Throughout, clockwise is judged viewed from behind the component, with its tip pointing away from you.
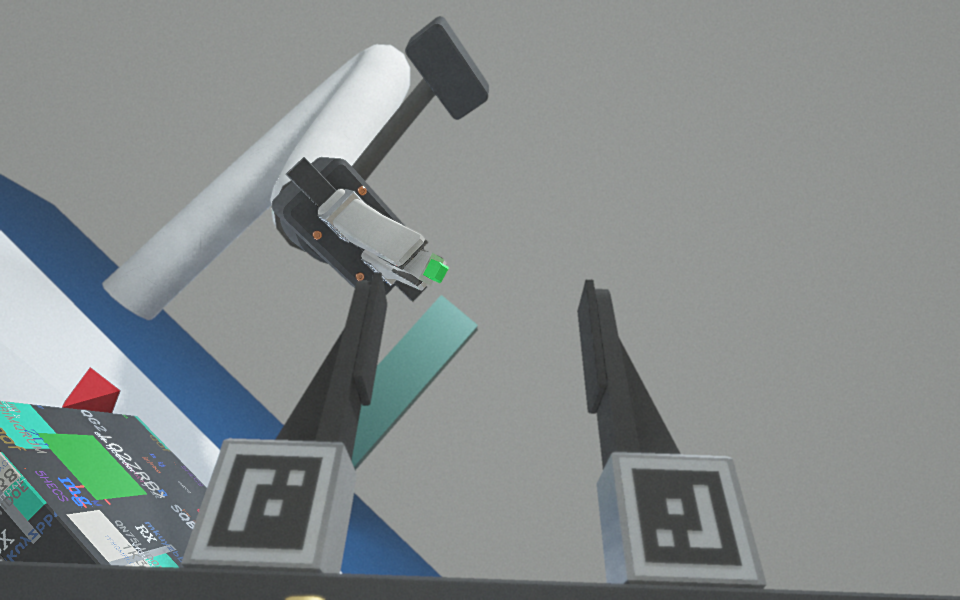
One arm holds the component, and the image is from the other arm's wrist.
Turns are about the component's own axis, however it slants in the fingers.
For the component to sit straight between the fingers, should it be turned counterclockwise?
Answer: yes
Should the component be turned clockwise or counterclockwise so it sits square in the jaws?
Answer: counterclockwise
